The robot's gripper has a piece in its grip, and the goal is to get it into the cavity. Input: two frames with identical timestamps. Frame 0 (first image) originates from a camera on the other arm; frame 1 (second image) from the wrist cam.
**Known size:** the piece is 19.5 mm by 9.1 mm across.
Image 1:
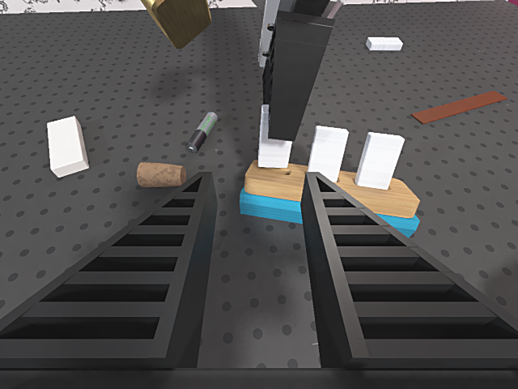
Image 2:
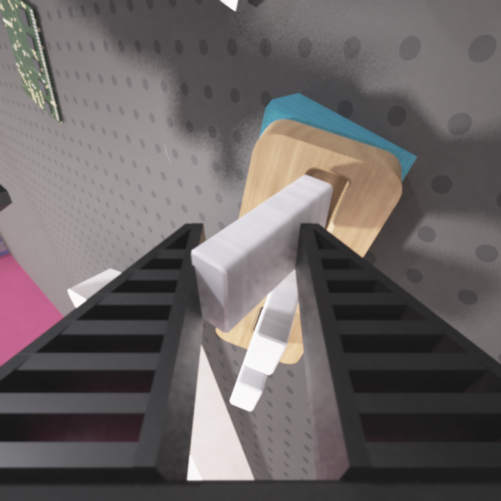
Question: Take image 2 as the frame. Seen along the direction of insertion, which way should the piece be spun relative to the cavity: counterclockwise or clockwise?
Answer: It should be spun clockwise.
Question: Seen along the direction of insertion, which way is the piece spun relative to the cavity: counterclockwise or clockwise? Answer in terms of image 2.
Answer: It's spun counterclockwise.
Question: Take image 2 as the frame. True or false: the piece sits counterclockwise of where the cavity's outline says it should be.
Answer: True.
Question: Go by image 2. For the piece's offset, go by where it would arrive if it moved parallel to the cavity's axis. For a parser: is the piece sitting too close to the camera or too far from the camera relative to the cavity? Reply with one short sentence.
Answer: It is too close to the camera.
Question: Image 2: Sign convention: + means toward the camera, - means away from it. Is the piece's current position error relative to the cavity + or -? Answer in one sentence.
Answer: The error is +.
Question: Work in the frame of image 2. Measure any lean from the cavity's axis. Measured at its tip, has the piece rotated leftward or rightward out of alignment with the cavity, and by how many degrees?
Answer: Rightward, 22°
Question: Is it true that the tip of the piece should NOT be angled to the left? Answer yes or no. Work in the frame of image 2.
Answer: no
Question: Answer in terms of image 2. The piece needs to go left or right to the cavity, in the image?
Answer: Right
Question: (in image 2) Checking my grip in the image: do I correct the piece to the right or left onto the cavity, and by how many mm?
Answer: Right, 1.0 mm
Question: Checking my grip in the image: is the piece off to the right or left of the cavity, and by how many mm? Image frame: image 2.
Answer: Left, 1.0 mm
